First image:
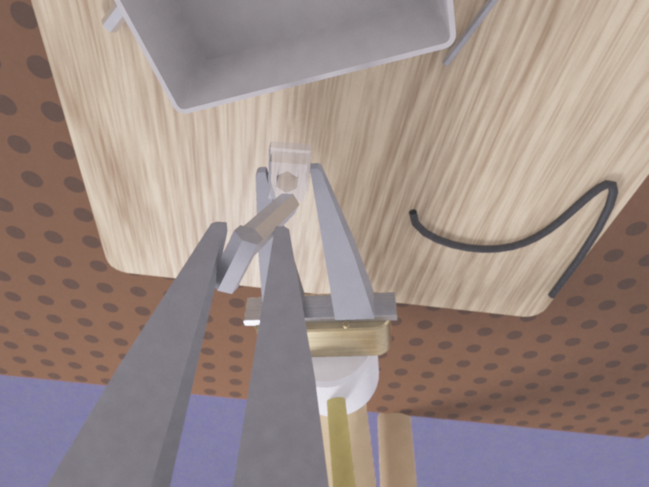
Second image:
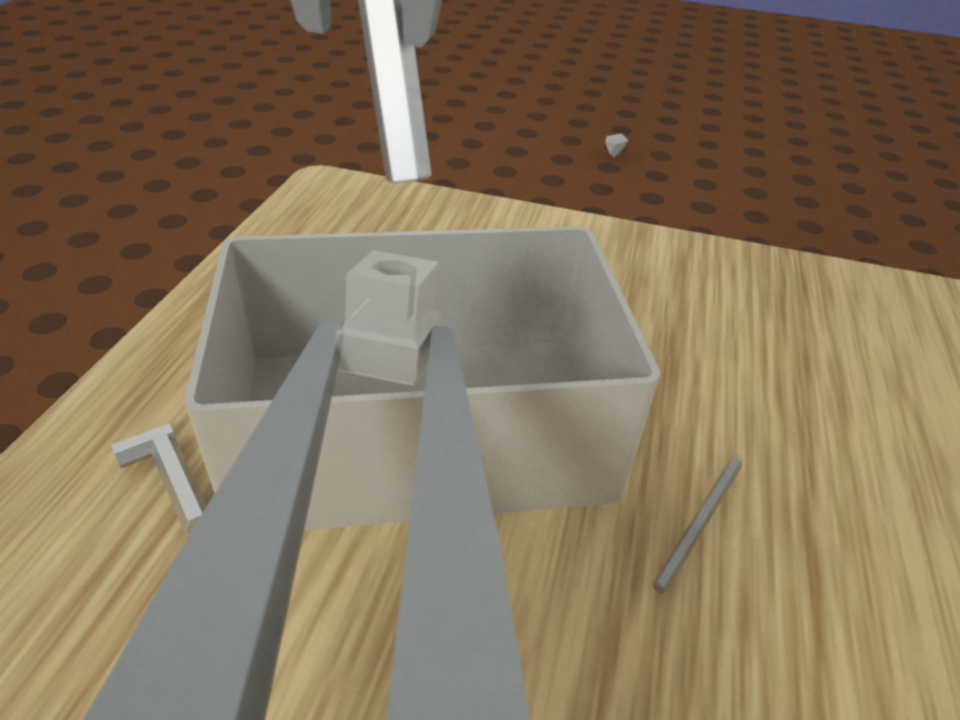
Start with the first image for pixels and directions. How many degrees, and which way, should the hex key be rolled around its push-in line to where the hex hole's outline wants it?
23° counterclockwise.

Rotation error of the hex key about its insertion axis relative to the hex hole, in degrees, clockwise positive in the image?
+23

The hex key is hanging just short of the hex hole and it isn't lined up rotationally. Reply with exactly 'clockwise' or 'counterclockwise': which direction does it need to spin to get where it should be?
counterclockwise

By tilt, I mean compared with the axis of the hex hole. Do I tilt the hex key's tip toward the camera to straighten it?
Yes.

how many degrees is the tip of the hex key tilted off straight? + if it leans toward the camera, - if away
-4°

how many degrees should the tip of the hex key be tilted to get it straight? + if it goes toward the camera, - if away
+4°

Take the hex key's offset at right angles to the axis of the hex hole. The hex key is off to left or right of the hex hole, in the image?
Right

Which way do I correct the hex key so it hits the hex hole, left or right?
left

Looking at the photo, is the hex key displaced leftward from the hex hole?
No

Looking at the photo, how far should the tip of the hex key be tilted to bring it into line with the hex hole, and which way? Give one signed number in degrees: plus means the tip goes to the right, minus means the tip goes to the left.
-15°

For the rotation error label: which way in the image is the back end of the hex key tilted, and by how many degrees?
Left, 15°
